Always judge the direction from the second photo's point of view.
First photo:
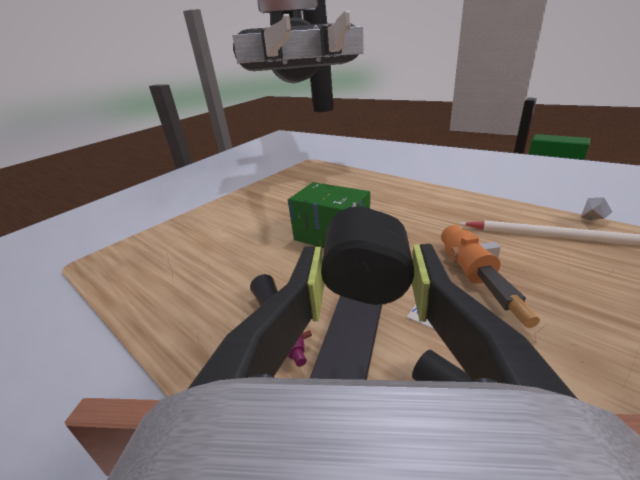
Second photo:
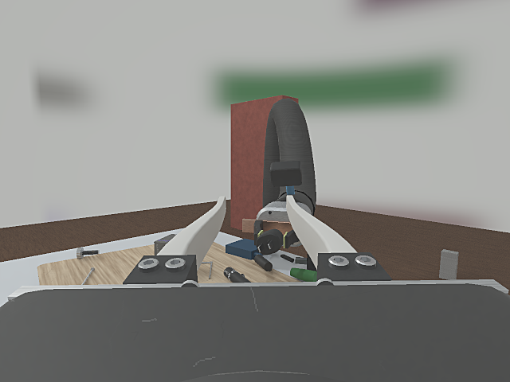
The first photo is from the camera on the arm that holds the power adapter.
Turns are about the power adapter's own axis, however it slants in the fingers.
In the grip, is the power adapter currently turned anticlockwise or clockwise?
Anticlockwise
